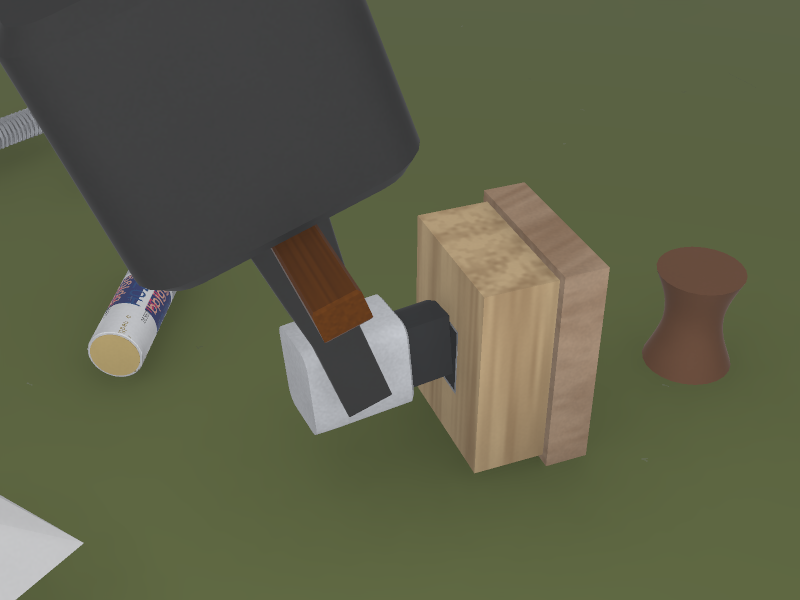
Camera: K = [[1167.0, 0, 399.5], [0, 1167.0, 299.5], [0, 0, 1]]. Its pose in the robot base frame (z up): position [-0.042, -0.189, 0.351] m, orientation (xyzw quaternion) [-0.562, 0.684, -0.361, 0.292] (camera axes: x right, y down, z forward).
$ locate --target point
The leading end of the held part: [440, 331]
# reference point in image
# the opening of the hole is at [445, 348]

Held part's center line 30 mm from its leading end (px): [318, 373]
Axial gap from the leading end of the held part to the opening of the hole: 1.0 mm
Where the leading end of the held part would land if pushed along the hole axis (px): [444, 330]
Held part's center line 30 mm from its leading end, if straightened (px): [315, 361]
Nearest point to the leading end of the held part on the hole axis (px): [441, 349]
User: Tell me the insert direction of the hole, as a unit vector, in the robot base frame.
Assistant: [0.18, -0.98, 0.00]
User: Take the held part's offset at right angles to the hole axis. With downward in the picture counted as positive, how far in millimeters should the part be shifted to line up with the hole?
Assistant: +3.9 mm
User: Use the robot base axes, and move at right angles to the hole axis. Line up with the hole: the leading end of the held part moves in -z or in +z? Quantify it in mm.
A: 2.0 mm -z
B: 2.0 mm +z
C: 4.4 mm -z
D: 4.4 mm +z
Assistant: C
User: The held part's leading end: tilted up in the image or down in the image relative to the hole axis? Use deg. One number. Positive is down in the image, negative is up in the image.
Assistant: -5
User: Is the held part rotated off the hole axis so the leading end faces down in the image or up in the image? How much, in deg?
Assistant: Up, 5 degrees
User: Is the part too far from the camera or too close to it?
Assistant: Too close to the camera, by 2.2 mm.
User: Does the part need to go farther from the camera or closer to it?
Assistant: Farther from the camera, by 2.2 mm.
